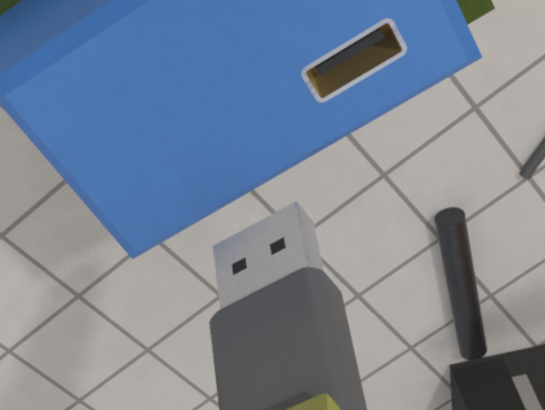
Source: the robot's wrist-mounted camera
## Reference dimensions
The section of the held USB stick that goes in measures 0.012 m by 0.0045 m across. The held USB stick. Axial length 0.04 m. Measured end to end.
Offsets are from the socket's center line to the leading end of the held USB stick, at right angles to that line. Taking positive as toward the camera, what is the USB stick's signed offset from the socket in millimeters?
-4.9 mm

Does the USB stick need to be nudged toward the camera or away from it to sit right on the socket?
Toward it

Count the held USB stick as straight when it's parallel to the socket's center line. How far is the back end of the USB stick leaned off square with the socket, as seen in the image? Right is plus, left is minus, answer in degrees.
-3.5°

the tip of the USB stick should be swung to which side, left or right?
left

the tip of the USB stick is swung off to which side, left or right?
right

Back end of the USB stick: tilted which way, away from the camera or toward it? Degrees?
Away from the camera, 7.7°

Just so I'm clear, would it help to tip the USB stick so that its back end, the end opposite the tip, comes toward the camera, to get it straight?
Yes

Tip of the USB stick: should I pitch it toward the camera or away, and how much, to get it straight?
Away, 7.7°

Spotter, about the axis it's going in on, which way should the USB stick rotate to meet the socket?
Clockwise

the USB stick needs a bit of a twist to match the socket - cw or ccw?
cw

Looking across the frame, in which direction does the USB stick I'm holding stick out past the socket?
To the left.
